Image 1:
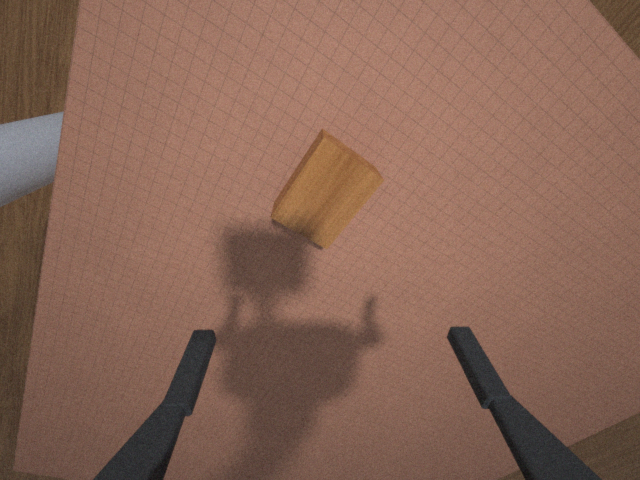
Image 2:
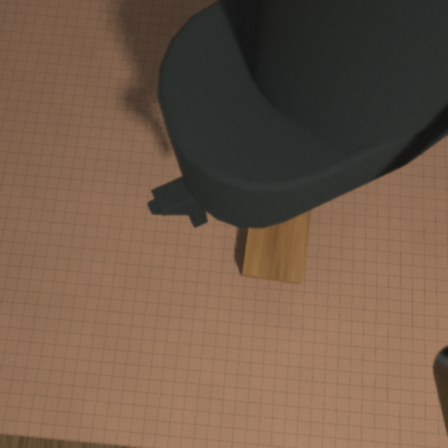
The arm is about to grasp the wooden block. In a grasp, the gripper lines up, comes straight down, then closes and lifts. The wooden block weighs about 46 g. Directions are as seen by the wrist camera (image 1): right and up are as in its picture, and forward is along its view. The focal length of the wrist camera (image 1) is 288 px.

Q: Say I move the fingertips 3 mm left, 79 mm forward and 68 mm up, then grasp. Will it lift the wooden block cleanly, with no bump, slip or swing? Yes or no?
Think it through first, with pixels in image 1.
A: Open fingertips: (253, 196) and (392, 196)
Their height above the table: 15 mm
Way in: clear.
The fingers overlap it by 12 mm from their tips.
Width at the pads: 58 mm
Once gripped, the pads press on it about 30° from head-on.
Weight: about 46 g
Center of mass: (324, 191), 3 mm horizontally from the middle of where it's gripped
The pads can hold that.
Answer: Yes

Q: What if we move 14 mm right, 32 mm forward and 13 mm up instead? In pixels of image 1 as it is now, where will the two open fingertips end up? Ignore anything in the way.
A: (264, 288) and (447, 287)

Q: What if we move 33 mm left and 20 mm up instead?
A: (135, 286) and (370, 284)

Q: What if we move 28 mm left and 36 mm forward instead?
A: (188, 312) and (367, 310)

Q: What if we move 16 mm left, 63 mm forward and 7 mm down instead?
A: (226, 313) and (379, 312)
